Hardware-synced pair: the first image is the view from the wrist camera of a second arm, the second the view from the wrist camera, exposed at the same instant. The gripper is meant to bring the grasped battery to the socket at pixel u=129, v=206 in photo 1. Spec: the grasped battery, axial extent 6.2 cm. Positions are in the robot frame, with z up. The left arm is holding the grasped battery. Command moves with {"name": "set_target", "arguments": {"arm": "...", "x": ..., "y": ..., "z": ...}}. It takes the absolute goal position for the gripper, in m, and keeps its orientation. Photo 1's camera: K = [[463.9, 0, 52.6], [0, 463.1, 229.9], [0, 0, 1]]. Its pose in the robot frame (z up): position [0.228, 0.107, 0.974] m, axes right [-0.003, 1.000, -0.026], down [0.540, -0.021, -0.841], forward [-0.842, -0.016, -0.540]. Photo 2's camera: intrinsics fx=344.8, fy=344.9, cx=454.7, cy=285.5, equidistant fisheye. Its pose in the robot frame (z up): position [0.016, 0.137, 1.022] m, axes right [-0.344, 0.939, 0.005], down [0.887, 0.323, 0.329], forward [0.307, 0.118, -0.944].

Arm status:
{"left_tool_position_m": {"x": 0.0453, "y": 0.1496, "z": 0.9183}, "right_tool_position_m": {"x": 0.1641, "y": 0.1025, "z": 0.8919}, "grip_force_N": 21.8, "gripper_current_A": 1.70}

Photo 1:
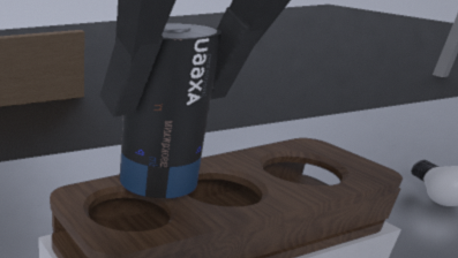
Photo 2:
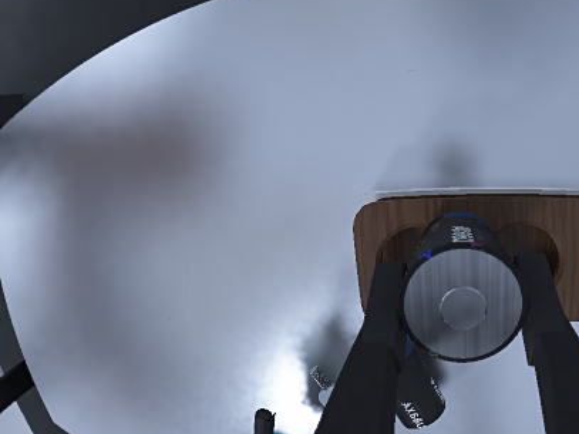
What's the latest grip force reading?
21.8 N
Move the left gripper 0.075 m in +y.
{"name": "set_target", "arguments": {"arm": "left", "x": 0.0453, "y": 0.2246, "z": 0.9183}}
